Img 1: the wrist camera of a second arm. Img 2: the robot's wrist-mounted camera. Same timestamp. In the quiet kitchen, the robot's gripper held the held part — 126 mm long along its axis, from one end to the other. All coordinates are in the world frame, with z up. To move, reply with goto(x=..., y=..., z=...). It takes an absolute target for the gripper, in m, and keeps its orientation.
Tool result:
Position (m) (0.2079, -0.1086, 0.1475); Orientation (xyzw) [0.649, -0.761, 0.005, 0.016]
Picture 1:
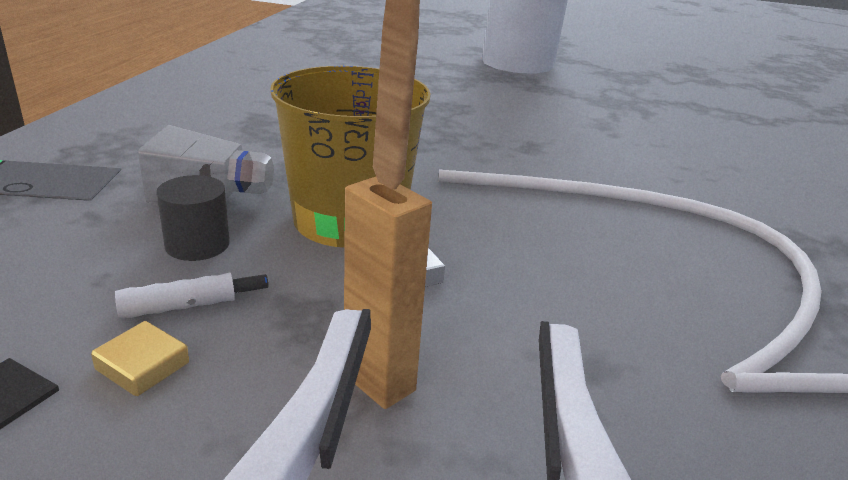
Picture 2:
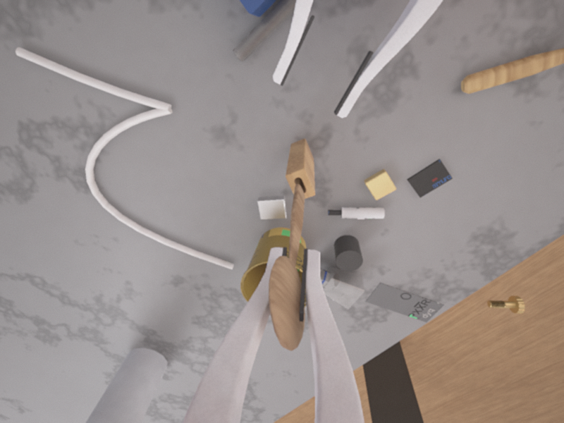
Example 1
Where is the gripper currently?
(0.2079, -0.1086, 0.1475)

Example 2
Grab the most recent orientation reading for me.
[0.649, -0.761, 0.005, 0.016]
